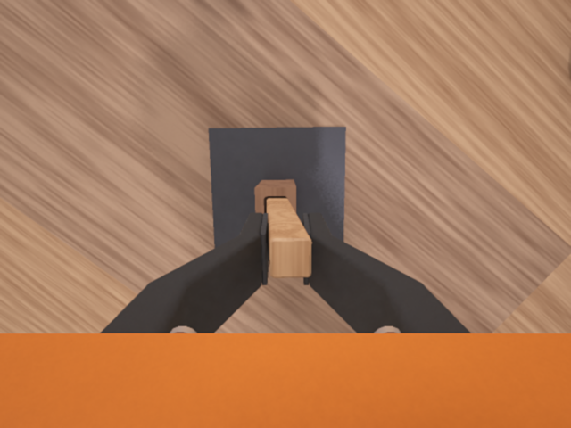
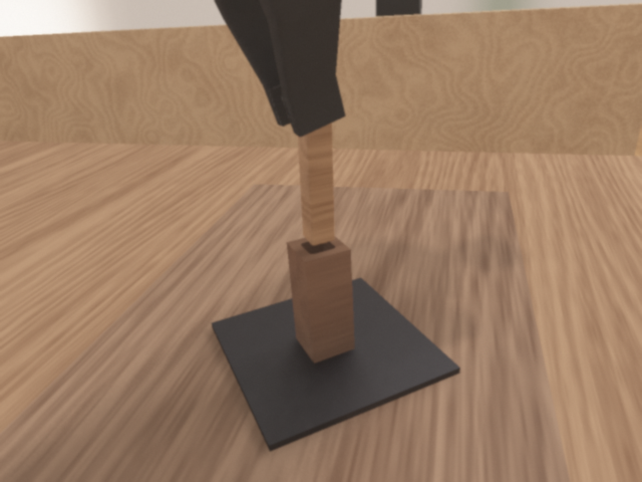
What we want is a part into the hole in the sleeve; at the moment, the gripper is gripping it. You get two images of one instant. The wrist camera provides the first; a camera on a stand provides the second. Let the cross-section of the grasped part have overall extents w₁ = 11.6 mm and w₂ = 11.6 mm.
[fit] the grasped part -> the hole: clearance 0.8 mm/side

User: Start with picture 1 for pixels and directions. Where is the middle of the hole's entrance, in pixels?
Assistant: (275, 208)
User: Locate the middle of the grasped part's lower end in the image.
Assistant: (277, 208)
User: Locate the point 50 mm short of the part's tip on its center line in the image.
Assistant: (283, 229)
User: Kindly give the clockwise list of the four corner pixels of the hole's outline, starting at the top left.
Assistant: (263, 196), (287, 196), (287, 219), (264, 219)
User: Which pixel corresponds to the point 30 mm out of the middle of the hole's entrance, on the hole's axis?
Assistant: (273, 218)
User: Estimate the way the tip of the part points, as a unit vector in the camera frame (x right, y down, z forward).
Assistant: [-0.07, -0.17, 0.98]
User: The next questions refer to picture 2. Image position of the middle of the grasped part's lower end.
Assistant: (318, 238)
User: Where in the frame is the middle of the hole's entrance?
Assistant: (317, 245)
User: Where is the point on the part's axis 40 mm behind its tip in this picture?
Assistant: (315, 155)
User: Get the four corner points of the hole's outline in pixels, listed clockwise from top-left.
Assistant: (299, 243), (324, 237), (336, 247), (310, 255)
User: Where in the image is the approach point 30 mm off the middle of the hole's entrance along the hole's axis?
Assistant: (313, 185)
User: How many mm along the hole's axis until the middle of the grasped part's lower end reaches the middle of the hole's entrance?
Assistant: 4.3 mm
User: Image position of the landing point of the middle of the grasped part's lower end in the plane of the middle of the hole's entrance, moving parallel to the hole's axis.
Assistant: (319, 246)
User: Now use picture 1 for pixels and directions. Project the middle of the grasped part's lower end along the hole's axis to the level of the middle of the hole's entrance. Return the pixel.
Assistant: (277, 207)
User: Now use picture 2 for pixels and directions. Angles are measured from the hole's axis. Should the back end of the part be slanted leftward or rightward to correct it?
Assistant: It should be slanted leftward.
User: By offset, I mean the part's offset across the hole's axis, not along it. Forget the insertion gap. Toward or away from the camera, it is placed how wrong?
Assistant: Too much toward the camera
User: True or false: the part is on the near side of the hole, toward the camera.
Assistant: True
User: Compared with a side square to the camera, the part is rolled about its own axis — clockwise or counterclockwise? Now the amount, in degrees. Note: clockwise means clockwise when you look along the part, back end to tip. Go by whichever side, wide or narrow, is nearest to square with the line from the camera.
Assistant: counterclockwise, 23.2°
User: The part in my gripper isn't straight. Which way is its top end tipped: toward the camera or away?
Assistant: Toward the camera.
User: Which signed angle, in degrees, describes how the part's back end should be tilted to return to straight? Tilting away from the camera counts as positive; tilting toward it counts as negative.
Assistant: +3.5°
